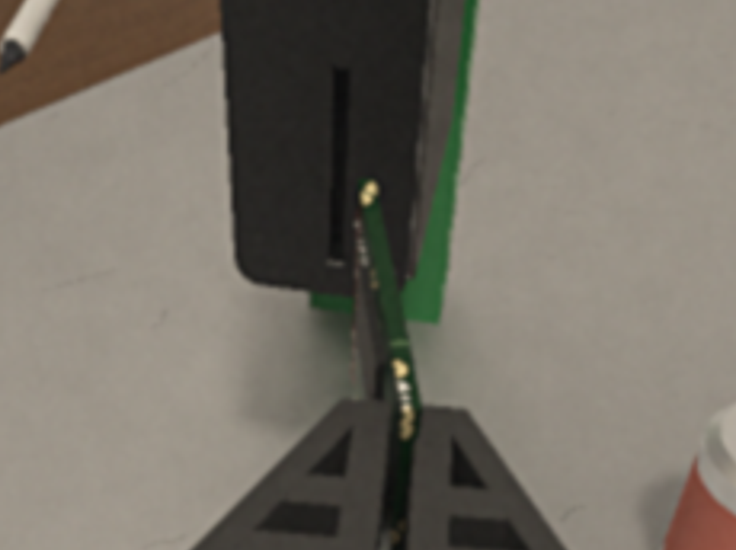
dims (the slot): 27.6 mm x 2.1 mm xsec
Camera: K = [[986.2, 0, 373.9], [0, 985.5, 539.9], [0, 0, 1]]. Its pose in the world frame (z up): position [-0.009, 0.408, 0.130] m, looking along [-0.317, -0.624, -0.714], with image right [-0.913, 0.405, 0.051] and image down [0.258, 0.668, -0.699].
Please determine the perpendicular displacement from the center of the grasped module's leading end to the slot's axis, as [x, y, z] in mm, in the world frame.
[6.8, -4.3, -1.2]

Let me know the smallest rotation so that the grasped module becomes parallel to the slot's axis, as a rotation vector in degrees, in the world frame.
[5, -3, -16]

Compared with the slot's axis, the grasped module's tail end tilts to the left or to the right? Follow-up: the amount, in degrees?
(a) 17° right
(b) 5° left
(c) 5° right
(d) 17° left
a

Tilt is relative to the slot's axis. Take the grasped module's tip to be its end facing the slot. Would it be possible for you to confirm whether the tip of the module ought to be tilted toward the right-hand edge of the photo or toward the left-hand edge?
It ought to be tilted toward the right-hand edge.

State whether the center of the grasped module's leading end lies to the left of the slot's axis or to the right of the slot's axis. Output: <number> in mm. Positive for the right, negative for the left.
7.4

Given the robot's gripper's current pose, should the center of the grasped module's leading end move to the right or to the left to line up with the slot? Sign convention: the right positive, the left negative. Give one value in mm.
-7.4

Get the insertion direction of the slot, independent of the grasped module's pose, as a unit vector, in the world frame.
[-0.54, -0.84, 0.00]

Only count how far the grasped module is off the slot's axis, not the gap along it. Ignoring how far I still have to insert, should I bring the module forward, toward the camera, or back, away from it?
I should bring it back.

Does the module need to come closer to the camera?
No.

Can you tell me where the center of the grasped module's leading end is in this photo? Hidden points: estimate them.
[360, 285]

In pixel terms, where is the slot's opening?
[337, 173]

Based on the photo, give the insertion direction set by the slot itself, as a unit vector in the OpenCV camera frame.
[0.15, -0.70, 0.70]

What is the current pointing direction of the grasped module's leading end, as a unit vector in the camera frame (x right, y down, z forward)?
[-0.12, -0.78, 0.62]

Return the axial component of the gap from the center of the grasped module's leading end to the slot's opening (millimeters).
29.9

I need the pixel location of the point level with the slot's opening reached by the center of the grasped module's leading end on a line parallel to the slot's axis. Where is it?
[395, 171]
